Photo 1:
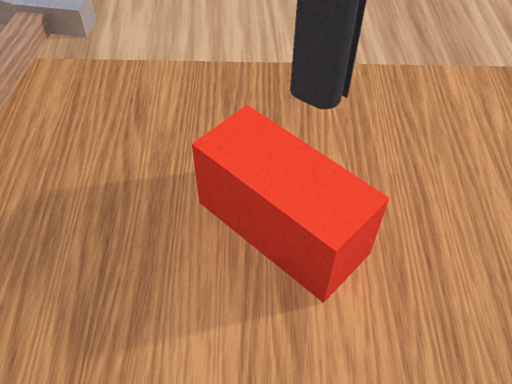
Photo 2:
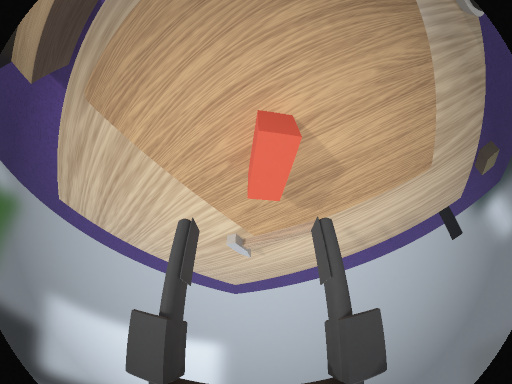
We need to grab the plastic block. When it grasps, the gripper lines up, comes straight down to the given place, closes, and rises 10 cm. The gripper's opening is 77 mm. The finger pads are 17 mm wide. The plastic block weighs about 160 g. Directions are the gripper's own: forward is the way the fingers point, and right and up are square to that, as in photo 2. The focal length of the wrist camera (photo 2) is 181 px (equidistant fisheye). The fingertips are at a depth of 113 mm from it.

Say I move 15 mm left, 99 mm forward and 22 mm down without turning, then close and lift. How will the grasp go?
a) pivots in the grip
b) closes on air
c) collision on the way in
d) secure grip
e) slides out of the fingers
c

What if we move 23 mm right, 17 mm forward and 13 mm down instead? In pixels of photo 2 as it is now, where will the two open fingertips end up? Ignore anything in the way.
[235, 214] and [333, 212]

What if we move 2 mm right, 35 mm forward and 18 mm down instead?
[212, 200] and [303, 199]

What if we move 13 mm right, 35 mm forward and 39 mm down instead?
[228, 215] and [310, 213]

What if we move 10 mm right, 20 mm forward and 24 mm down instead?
[220, 220] and [313, 218]

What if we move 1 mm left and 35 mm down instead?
[206, 247] and [301, 246]

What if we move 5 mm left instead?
[189, 224] and [306, 224]

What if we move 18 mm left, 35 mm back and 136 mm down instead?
[210, 303] and [272, 305]

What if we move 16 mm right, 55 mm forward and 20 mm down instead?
[230, 185] and [312, 185]
